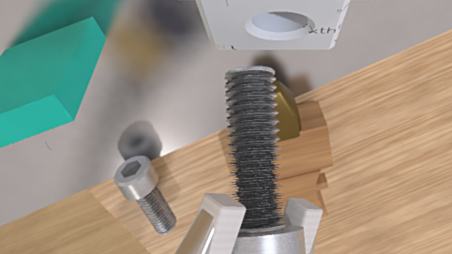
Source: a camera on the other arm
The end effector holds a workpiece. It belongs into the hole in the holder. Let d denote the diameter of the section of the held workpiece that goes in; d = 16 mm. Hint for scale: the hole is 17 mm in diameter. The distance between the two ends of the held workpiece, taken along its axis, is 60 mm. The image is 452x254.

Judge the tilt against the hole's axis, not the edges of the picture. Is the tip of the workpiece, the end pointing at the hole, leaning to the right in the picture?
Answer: No
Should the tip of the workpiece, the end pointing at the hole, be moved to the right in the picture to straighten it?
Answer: Yes
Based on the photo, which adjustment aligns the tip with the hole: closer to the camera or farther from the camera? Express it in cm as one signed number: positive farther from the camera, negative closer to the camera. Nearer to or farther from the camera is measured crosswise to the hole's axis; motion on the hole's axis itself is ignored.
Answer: -0.90
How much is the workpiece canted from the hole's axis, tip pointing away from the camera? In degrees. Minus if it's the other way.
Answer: -4
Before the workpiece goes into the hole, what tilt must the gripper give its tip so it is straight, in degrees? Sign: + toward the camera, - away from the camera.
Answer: -4°
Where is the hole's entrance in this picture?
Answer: (280, 27)
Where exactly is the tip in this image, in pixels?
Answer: (249, 72)
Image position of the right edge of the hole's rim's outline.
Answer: (308, 27)
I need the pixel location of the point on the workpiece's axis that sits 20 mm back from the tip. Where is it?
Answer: (253, 138)
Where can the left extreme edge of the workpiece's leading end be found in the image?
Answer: (226, 73)
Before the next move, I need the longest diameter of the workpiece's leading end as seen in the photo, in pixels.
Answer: 47
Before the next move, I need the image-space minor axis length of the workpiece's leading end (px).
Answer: 11
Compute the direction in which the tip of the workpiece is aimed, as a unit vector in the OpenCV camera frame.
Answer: [-0.07, -0.94, 0.34]
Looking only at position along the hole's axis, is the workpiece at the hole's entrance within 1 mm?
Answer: No
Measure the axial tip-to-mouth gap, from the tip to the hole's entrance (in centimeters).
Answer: 1.12
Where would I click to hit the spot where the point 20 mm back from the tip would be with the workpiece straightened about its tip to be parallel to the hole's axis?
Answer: (248, 138)
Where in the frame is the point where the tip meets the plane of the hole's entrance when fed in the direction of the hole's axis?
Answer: (250, 38)
